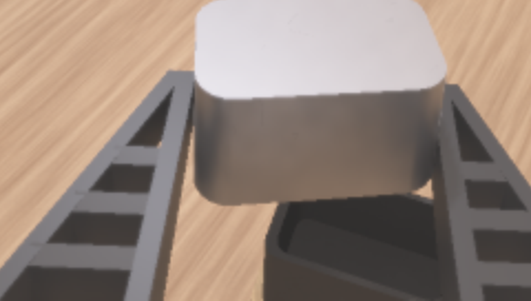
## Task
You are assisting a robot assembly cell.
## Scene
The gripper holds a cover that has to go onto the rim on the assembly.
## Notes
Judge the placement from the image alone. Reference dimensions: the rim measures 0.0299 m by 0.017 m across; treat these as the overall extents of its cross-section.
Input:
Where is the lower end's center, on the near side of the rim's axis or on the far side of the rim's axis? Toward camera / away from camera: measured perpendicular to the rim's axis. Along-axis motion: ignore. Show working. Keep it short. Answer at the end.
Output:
Lower end at (310,141), rim at (367,230)
Gap along the axis ≈ 12.6 mm
Pushed straight on, it lands at (306,191)
Its miss has a component of 30.1 px to the far side
Scale that way ≈ 5.9 px/mm
Offset = 30.1 / 5.9 = 5.1 mm
=> Far side
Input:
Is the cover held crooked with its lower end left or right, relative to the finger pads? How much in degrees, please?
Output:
0°
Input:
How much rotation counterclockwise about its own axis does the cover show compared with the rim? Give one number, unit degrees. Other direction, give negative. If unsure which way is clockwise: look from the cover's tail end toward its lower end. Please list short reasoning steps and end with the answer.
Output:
Across its lower end, its midline runs from (193,148) to (422,134)
Matched to the rim, that would run from (203,113) to (424,170)
So it's rolled about 24° counterclockwise
=> 24
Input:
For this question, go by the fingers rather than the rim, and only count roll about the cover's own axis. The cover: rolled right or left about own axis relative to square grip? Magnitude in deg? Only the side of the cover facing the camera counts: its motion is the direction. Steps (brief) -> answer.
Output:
Across its lower end, its midline runs from (193,148) to (422,134)
Square in the fingers, that would run from (194,135) to (425,146)
So it's rolled about 8° right
=> 8° right
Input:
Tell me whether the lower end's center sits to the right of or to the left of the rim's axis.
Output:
Left
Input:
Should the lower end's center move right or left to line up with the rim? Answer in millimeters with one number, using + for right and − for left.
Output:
10.5
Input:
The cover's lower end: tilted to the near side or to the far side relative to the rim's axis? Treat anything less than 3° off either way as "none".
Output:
Near side
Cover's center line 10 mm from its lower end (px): (314,88)
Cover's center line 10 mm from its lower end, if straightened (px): (314,97)
